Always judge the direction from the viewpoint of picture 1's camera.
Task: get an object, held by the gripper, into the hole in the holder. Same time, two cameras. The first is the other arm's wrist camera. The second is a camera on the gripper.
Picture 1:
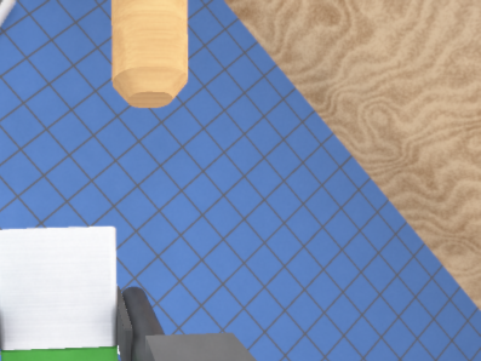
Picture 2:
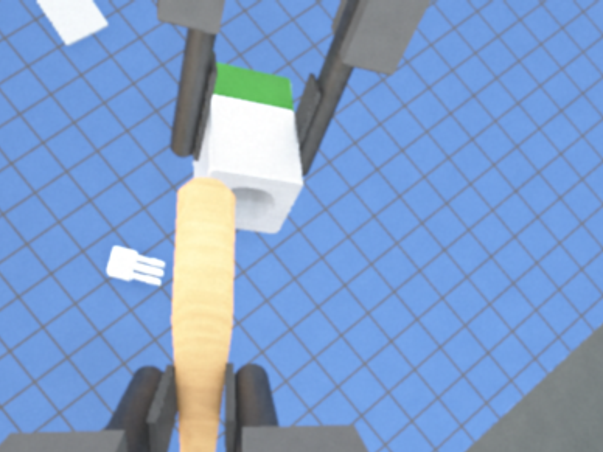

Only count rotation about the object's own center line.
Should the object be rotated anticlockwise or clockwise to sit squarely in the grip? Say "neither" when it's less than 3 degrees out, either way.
clockwise
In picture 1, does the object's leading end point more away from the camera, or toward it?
toward
